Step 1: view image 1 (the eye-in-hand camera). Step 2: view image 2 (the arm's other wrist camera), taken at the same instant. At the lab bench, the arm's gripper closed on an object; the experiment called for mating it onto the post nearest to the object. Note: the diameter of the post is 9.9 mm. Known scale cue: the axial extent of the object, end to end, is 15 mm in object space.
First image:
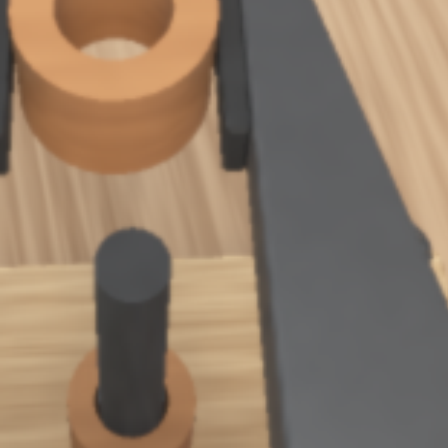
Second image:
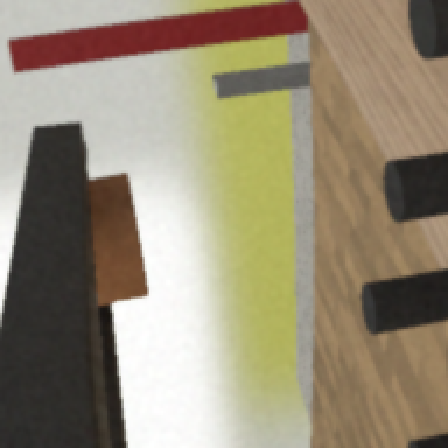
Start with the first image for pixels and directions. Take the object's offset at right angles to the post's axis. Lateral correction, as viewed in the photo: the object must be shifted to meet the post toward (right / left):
Right
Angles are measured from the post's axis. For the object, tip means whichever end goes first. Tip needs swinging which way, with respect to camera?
Toward the camera.
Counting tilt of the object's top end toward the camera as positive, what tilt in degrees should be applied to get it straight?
-3°
